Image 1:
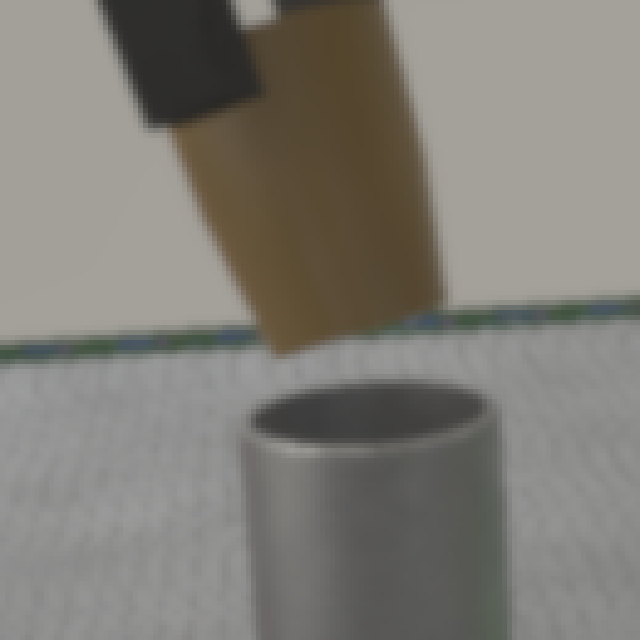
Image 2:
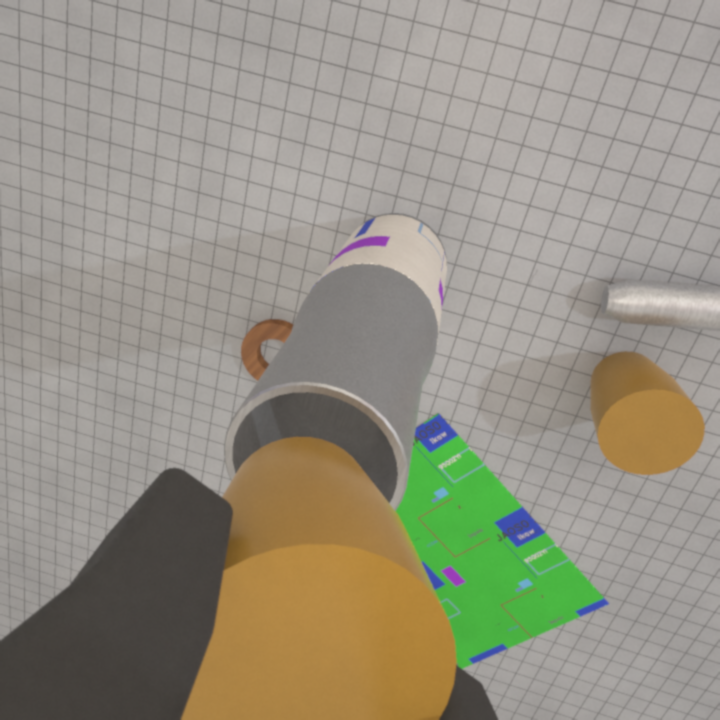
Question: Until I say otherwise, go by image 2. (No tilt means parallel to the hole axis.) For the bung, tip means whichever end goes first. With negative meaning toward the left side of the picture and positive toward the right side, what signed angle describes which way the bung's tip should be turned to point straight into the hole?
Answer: +12°
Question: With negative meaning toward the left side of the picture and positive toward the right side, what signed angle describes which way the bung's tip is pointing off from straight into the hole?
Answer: -12°
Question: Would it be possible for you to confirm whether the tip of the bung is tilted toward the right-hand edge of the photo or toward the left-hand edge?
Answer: It is tilted toward the left-hand edge.
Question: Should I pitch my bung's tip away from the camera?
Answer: No.
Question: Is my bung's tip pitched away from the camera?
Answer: Yes.
